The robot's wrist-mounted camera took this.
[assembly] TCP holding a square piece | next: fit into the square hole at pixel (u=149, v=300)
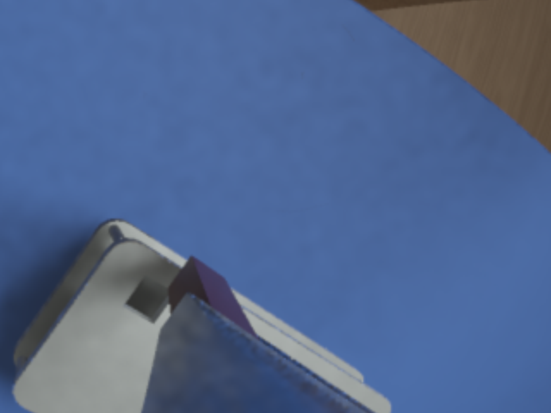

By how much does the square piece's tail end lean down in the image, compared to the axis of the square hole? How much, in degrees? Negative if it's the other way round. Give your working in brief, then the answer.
Tip at (195, 282)
20 mm back along its center line: (200, 296)
If it were straight, that would be at (212, 304)
The difference has a component of 8.1 px up in the image
At about 2.83 px/mm, that's 8.1 / 2.83 = 2.9 mm
Its tail end leans asin(2.9 / 20) = 8° that way, so its tip points down in the image
Final answer: -8
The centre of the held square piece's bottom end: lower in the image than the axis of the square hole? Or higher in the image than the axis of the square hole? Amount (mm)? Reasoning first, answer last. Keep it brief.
Tip at (195, 282), square hole at (149, 300)
Gap along the axis ≈ 12.8 mm
Pushed straight in, it lands at (186, 270)
Its miss has a component of 28.2 px up in the image
Scale that way ≈ 2.45 px/mm
Offset = 28.2 / 2.45 = 11.5 mm
Final answer: Higher, 11.5 mm
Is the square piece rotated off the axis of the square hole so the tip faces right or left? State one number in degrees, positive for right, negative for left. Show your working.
Tip at (195, 282)
20 mm back along its center line: (200, 296)
If it were straight, that would be at (212, 304)
The difference has a component of 12.8 px left
At about 2.86 px/mm, that's 12.8 / 2.86 = 4.5 mm
Its tail end leans asin(4.5 / 20) = 13° that way, so its tip points right
Final answer: 13
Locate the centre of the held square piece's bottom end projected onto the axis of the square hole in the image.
(157, 313)
